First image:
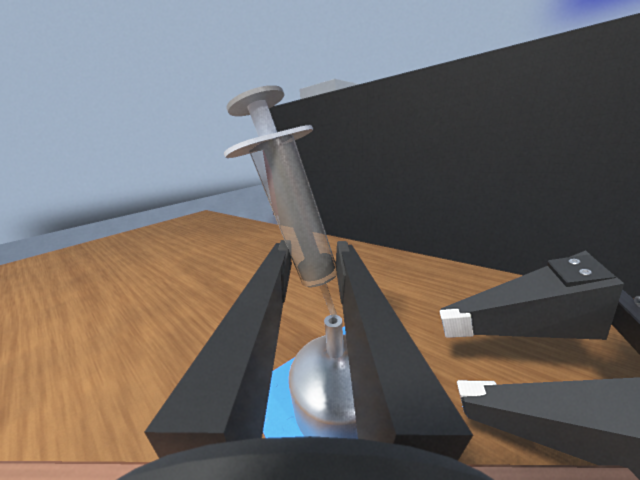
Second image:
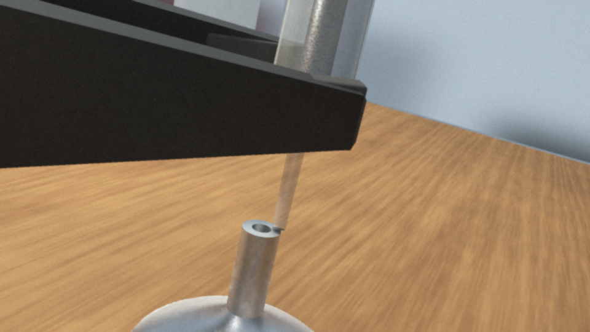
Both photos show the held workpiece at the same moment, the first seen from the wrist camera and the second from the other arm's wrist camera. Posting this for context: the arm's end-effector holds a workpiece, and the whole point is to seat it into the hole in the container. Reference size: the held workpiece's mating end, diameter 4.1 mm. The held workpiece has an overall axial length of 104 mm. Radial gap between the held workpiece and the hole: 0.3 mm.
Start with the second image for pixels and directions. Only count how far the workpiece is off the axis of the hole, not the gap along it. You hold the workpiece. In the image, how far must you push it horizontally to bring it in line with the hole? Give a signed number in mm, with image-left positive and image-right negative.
+3.9 mm
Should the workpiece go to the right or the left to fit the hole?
It should go to the left.
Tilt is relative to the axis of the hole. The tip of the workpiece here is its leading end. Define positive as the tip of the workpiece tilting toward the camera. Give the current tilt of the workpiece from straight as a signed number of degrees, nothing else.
14.6
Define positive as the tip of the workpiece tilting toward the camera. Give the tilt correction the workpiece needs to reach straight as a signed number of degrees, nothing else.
-14.6
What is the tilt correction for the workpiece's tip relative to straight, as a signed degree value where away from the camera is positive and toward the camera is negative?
+14.6°
